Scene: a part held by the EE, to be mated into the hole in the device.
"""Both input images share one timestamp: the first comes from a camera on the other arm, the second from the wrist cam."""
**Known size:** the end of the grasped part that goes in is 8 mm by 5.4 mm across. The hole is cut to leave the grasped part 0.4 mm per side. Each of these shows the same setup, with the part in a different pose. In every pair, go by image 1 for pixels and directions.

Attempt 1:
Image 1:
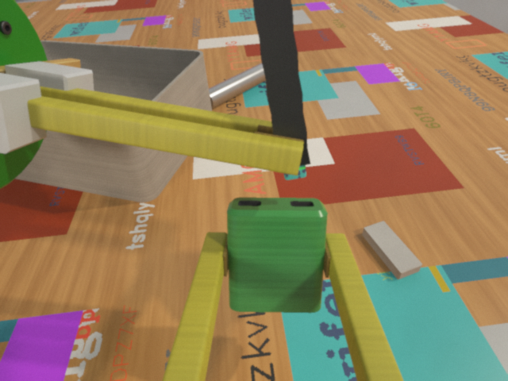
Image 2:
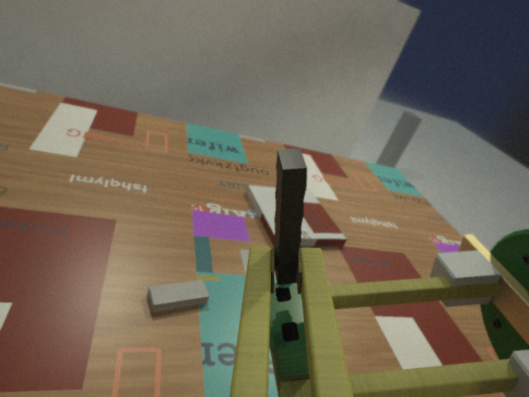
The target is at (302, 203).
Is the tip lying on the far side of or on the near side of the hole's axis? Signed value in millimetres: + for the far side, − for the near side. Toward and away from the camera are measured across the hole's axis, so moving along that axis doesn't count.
-1
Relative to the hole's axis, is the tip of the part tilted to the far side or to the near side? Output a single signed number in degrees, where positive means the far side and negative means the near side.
7
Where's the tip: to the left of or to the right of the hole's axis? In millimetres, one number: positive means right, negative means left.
-3
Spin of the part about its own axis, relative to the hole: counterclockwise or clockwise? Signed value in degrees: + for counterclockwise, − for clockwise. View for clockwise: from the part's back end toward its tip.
1
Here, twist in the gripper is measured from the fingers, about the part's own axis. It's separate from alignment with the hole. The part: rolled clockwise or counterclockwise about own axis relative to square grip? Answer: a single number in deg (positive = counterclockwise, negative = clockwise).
9

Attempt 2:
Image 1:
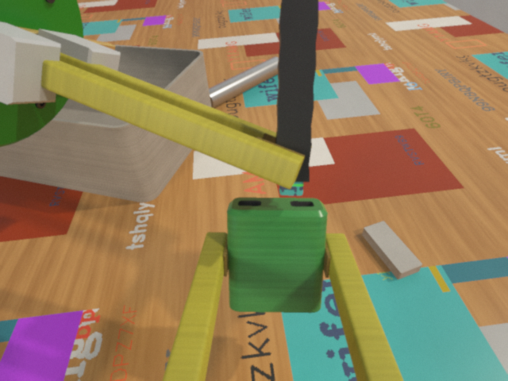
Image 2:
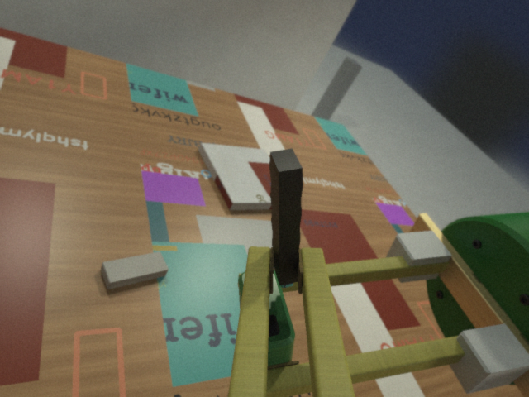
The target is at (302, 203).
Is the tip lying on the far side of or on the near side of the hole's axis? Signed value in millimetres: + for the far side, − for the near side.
-10
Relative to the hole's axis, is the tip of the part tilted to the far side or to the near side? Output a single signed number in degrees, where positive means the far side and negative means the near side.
-3
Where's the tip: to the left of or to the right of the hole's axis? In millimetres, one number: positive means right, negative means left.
-4
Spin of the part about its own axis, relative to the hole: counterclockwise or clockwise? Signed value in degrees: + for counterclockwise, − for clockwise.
1
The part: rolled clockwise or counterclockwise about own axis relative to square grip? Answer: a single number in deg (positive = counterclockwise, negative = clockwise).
15

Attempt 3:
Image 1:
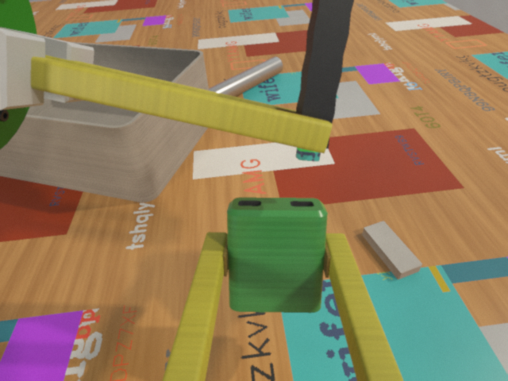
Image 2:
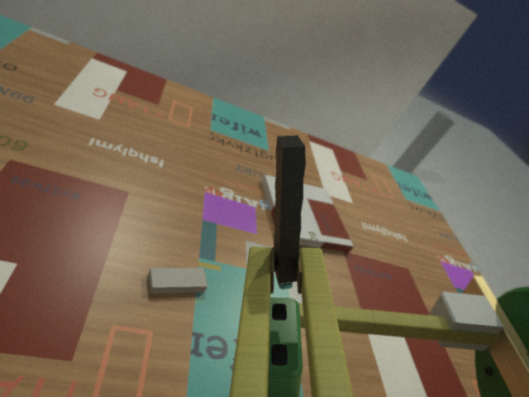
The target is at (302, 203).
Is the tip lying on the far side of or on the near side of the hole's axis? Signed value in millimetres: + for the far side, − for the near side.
-1
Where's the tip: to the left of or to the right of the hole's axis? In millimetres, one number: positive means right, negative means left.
1
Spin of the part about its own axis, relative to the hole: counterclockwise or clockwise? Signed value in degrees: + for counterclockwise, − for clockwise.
10
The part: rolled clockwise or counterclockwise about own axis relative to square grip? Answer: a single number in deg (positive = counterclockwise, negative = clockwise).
10
